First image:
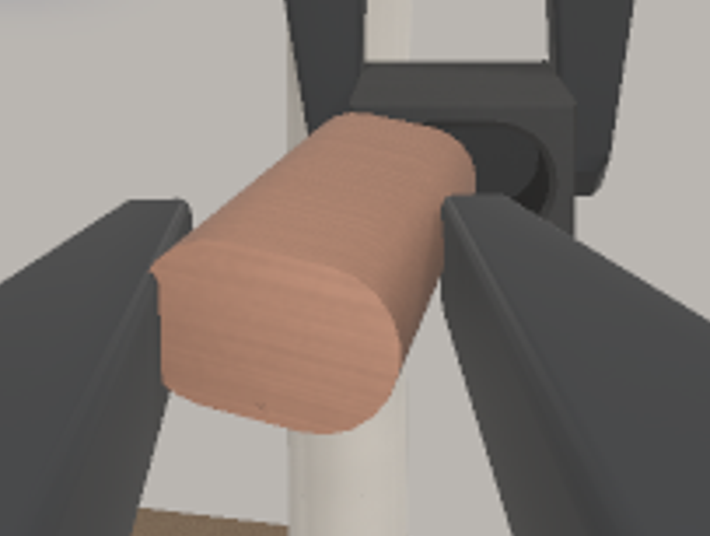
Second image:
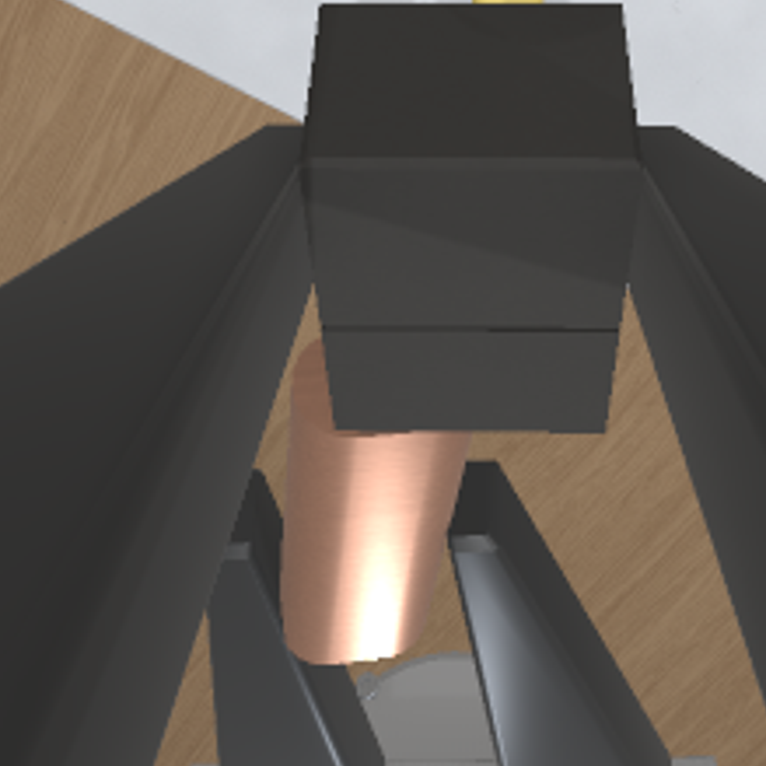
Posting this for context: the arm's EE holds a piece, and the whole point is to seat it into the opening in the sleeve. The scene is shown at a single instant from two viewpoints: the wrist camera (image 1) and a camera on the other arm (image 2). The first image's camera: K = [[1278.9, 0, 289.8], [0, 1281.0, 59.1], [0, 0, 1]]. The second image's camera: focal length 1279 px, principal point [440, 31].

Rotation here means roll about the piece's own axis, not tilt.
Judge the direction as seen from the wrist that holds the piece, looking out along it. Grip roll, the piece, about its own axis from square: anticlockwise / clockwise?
Clockwise
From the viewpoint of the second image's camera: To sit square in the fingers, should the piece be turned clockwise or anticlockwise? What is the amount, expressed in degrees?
Clockwise, 11°
